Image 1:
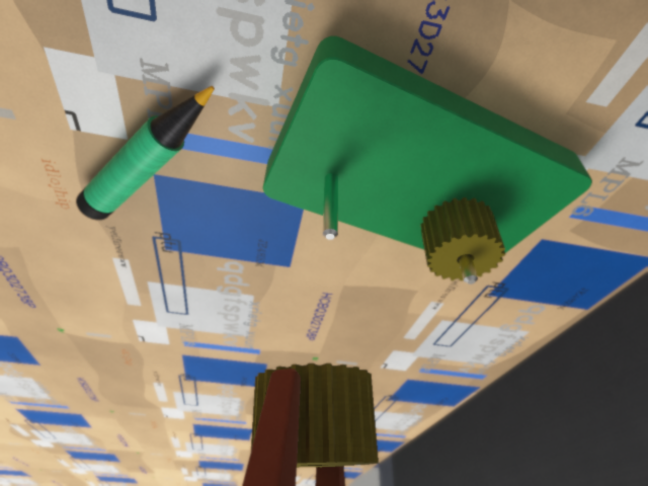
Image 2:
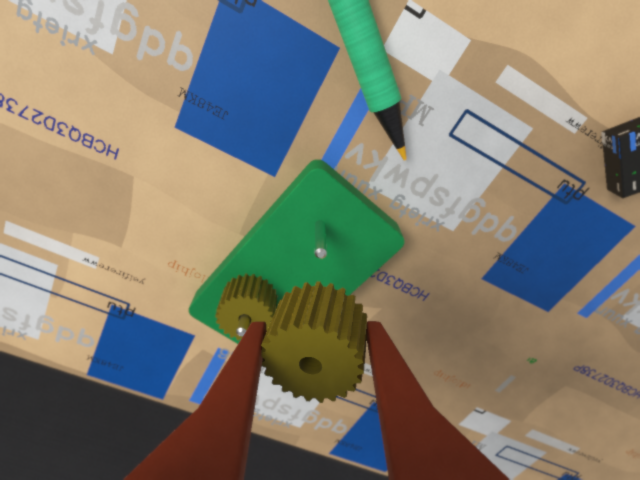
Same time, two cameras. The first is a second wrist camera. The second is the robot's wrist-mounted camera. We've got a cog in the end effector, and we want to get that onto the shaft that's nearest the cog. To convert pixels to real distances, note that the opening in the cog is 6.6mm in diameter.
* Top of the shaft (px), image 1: [330, 236]
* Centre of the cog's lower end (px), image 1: [313, 377]
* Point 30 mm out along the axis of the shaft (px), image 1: [328, 317]
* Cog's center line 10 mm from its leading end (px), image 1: [314, 420]
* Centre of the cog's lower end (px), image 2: [321, 319]
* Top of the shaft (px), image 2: [320, 254]
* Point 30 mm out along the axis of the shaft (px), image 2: [321, 297]
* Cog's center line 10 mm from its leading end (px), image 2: [316, 341]
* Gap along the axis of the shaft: 47 mm
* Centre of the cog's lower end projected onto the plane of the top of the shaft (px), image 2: [320, 247]
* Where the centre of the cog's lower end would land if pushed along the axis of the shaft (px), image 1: [319, 239]
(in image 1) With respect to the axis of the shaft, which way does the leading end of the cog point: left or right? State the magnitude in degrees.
3 deg left
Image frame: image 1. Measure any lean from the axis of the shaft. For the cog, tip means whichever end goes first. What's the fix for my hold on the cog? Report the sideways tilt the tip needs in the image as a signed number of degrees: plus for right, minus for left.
3°
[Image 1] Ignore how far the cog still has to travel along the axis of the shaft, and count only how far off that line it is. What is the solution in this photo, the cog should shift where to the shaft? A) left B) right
B
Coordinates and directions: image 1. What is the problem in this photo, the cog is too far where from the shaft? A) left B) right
A
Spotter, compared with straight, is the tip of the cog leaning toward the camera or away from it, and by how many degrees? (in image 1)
Toward the camera, 9°
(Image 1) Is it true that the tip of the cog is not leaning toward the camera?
No
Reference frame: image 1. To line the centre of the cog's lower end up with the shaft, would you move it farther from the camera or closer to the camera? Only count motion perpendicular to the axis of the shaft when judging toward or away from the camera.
Closer
